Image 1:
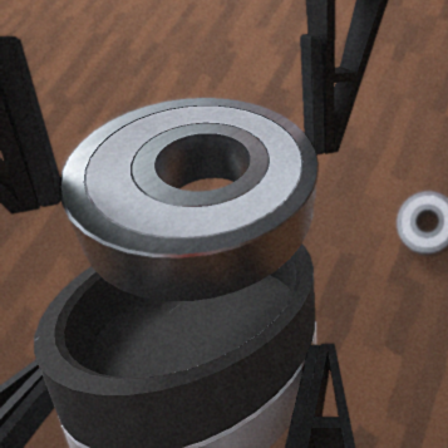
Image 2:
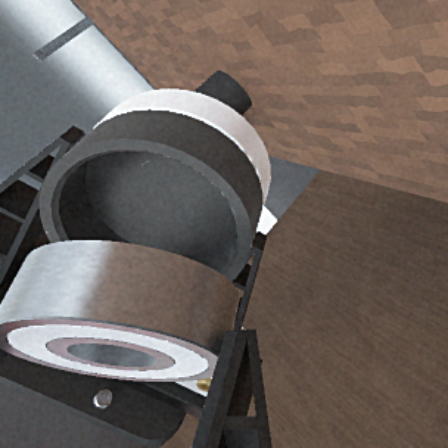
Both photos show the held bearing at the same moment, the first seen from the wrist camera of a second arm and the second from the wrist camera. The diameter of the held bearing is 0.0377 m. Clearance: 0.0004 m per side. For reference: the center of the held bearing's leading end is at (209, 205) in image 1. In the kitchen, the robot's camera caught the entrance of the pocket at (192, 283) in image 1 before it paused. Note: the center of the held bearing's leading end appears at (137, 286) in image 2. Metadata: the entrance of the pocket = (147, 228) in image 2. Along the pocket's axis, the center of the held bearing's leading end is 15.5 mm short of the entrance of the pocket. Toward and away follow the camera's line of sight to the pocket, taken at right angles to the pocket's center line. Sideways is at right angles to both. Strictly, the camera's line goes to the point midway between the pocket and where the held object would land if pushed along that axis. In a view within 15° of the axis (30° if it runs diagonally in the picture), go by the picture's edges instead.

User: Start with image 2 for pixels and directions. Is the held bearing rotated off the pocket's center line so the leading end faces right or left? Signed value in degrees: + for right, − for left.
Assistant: -10
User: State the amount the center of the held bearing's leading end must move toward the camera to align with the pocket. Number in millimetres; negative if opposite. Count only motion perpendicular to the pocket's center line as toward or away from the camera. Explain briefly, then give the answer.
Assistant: Image 2: leading end at (137, 286), pocket at (147, 228)
Image 1: leading end at (209, 205), pocket at (192, 283)
Let g be the gap along the axis, d the offset away from image 2's camera, and s the offset to the right in image 2
s ≈ 4.0 mm
In image 2 it looks 9.5 mm out along the axis: 0.74 g + 0.68 d - 0.02 s = 9.5
In image 1 it looks 12.7 mm out along the axis: 0.81 g - 0.51 d - 0.29 s = 12.7
Solving: g = 15.4 mm, d = -2.7 mm
=> -2.7
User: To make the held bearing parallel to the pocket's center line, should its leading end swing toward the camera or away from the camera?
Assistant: Away
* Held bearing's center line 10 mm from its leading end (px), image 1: (205, 166)
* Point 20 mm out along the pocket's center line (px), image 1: (176, 190)
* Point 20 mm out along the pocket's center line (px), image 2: (99, 307)
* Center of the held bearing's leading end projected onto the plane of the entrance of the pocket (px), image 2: (169, 228)
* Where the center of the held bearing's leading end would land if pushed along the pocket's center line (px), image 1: (219, 274)
